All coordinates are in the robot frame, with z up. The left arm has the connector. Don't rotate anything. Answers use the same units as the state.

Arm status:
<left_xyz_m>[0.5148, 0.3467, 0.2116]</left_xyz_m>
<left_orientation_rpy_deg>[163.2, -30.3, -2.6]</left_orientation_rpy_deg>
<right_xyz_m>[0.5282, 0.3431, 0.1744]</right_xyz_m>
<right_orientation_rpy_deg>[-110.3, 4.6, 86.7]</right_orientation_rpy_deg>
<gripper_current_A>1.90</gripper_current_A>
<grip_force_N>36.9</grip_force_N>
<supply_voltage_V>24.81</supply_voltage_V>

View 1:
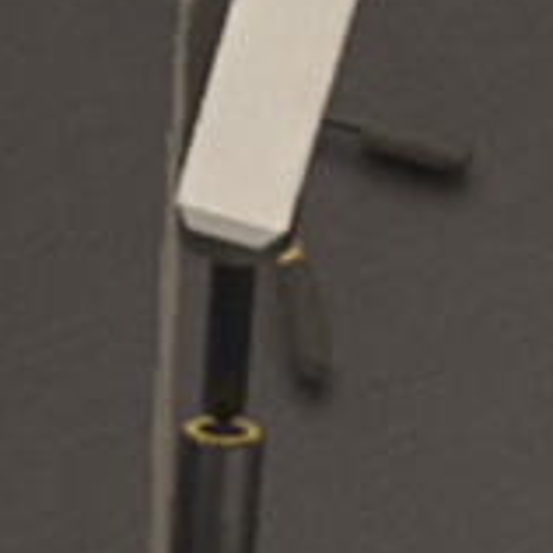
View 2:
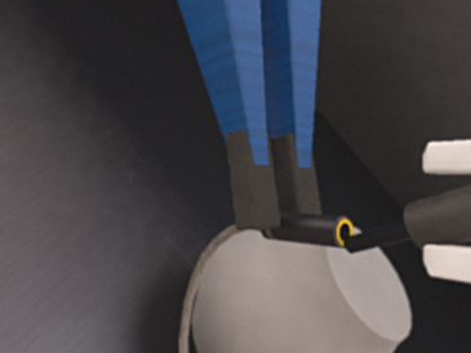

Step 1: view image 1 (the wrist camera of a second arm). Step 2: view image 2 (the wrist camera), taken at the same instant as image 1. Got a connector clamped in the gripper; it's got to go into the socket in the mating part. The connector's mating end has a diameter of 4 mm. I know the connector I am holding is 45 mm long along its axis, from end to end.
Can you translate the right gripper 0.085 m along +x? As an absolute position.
[0.6132, 0.3431, 0.1744]
